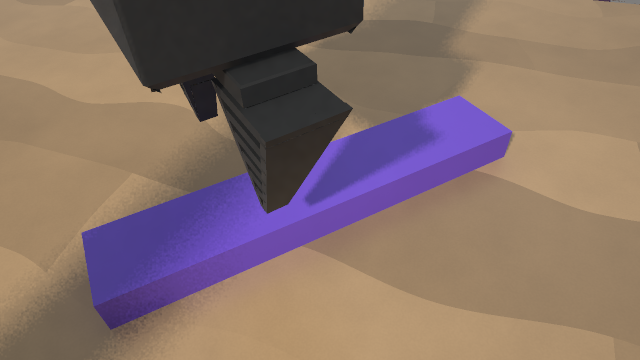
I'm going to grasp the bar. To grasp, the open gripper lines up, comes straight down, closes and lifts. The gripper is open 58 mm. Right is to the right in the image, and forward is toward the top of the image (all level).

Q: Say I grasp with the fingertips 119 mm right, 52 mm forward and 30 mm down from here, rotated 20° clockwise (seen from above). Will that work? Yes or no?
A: No
